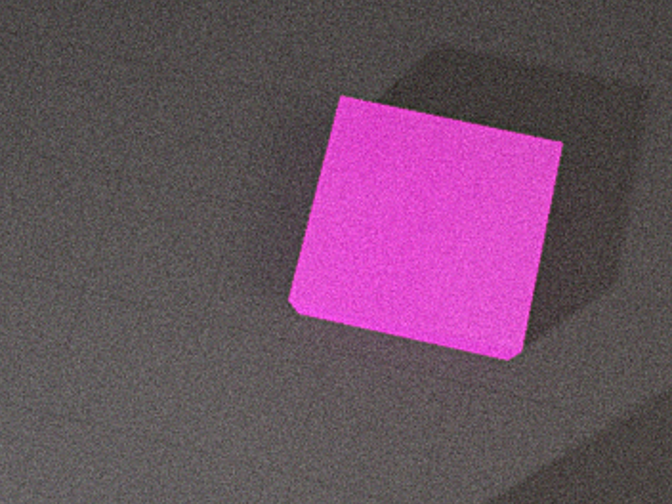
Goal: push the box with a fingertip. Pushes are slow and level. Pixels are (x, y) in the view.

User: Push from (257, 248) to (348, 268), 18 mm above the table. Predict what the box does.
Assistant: It slides, and turns counterclockwise by about 10° (seen from above).
